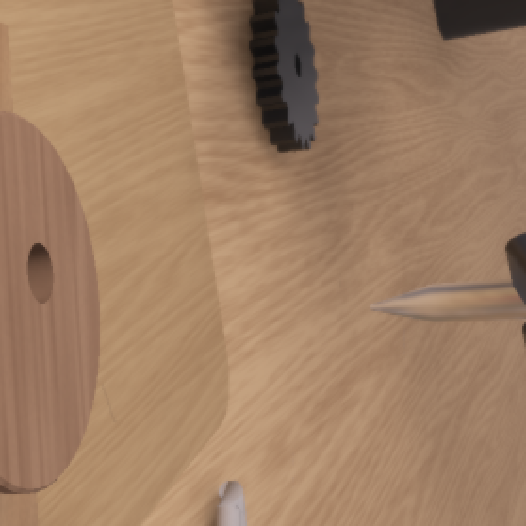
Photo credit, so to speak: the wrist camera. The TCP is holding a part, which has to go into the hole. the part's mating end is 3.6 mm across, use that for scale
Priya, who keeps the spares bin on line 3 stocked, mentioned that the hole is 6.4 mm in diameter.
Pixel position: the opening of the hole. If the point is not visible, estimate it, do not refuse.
(40, 273)
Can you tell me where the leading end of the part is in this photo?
(370, 307)
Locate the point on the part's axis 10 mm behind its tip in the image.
(490, 300)
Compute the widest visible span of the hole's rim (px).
61
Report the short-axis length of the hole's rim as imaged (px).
25
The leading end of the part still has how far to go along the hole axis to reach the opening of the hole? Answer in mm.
30.4 mm
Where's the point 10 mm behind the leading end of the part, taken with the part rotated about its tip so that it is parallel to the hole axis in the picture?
(490, 300)
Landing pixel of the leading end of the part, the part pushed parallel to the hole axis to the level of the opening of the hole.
(66, 325)
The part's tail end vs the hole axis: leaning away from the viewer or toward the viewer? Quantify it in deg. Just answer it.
0 degrees
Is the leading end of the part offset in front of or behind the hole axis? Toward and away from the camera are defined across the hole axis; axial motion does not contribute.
Behind
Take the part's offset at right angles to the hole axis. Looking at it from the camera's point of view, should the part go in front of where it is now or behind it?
front
